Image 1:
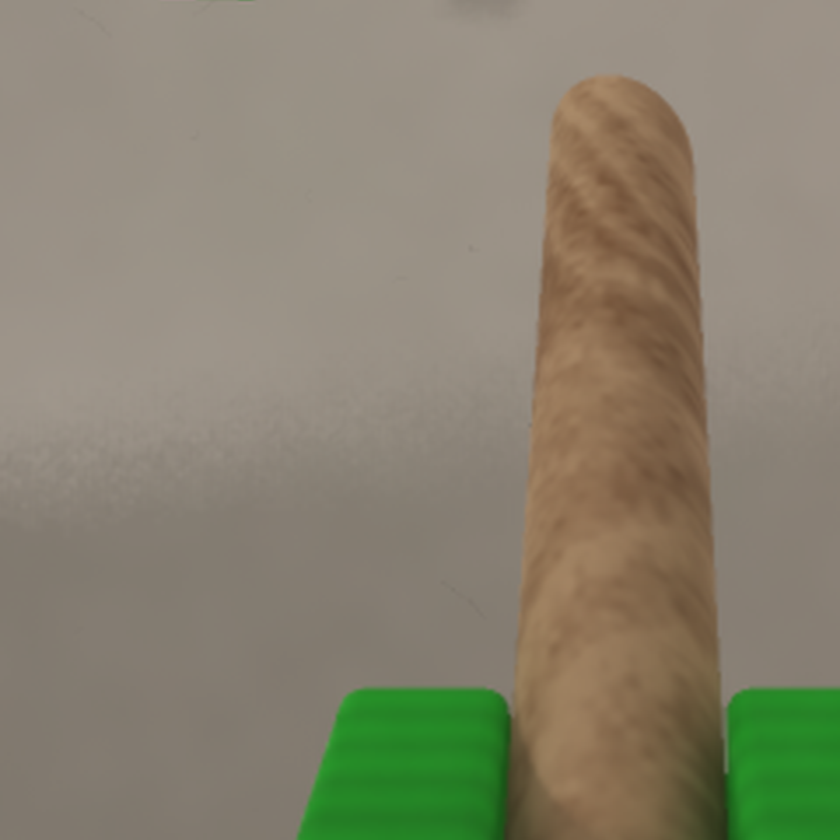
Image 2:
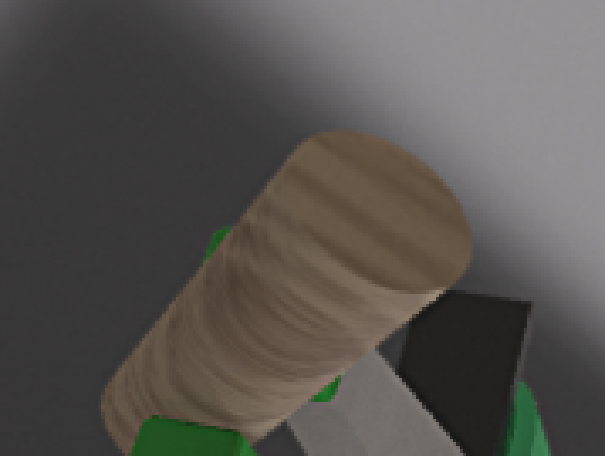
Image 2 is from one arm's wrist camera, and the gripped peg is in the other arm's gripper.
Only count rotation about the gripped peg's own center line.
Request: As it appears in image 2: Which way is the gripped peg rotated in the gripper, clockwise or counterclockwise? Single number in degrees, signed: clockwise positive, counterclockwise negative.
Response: +14
